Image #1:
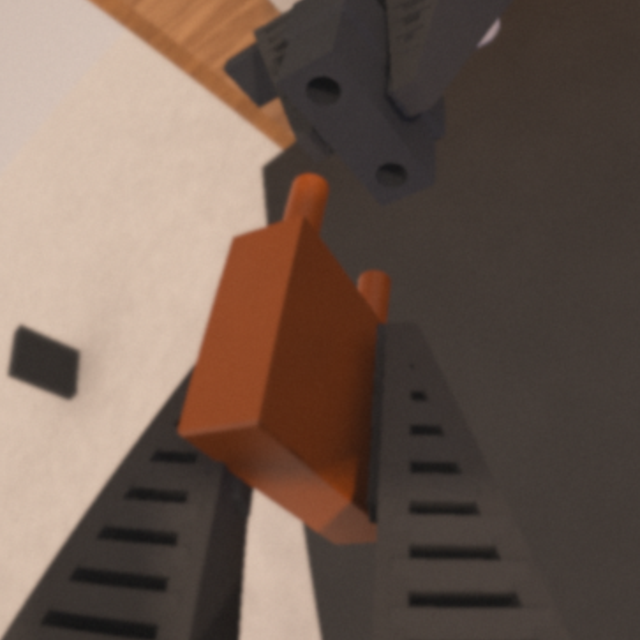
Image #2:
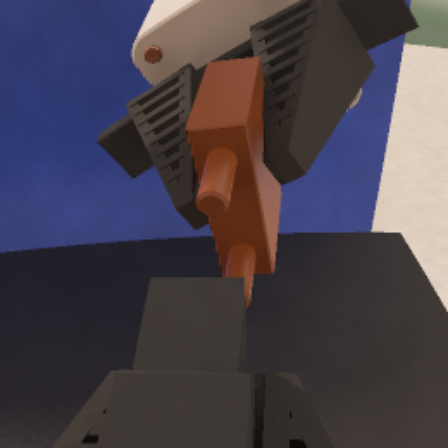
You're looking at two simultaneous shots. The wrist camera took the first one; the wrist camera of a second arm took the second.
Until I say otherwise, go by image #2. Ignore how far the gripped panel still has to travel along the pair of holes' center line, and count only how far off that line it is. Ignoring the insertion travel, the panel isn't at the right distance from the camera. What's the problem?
It's too far from the camera.
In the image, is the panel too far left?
No
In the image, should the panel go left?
Yes
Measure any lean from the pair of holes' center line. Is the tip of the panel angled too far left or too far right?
Too far left
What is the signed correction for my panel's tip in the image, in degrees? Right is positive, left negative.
2°
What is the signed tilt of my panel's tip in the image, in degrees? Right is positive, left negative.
-2°
